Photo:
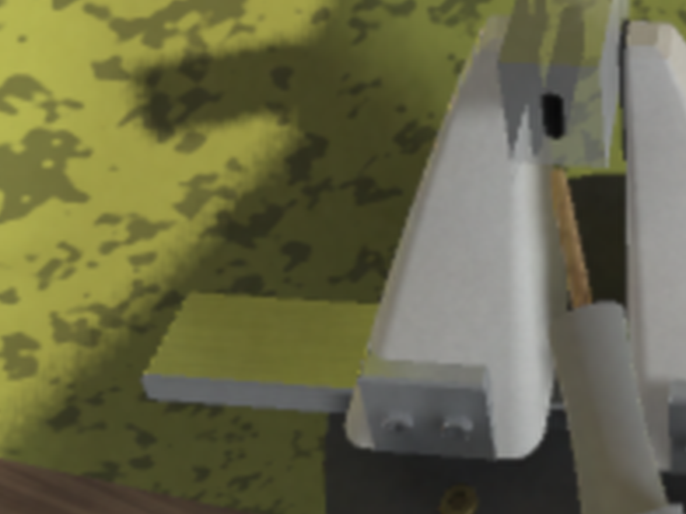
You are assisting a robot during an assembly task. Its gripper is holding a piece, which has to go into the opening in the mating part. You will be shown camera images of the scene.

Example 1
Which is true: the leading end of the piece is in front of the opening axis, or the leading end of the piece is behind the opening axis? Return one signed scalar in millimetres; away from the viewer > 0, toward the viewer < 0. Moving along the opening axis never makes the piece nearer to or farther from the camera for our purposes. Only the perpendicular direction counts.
-3.0
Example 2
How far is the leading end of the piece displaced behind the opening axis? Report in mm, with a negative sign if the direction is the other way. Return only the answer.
-3.0
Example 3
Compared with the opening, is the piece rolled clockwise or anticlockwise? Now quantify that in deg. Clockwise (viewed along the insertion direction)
0°
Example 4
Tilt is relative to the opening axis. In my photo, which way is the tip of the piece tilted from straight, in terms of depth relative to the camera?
Toward the camera
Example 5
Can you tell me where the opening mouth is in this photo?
[553, 116]
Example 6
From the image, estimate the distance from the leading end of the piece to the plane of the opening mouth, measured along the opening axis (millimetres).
10.5 mm
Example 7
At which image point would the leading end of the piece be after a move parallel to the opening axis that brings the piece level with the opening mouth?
[575, 101]
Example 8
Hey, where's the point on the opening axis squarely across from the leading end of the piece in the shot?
[533, 201]
